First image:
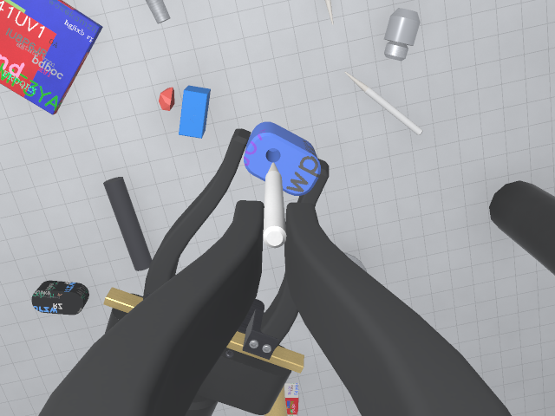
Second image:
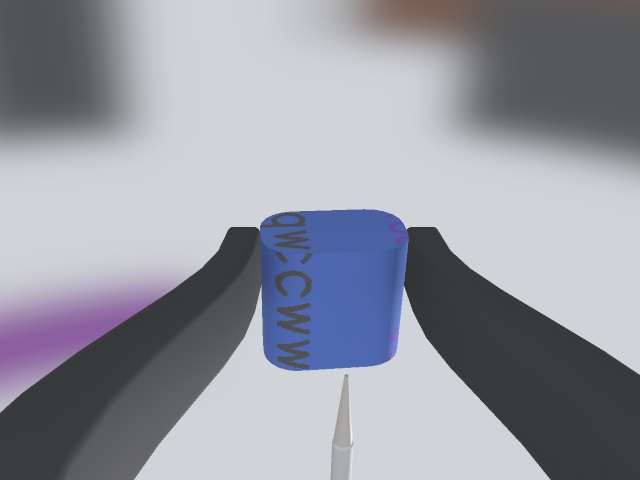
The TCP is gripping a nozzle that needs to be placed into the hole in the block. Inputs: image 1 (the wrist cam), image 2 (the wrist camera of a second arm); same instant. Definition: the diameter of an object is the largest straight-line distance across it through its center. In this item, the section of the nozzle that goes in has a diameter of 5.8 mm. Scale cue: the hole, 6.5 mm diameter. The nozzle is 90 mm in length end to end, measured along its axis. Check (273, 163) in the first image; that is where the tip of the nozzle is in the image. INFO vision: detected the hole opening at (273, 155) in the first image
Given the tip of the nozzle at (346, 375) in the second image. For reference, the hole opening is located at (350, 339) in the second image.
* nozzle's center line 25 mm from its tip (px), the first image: (273, 178)
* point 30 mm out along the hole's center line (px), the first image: (273, 171)
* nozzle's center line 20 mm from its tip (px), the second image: (343, 428)
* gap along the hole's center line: 11.6 mm
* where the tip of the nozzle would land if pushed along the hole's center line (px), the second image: (348, 342)
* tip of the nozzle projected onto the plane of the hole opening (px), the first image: (273, 158)

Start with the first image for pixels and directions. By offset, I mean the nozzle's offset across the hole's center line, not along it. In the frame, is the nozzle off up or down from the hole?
down

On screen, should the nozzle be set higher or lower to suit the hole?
higher

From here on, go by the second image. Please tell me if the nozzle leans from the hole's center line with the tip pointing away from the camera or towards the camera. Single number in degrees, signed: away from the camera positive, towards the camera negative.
-0.1

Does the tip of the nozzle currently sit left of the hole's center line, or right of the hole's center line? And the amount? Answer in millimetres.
0.4 mm left
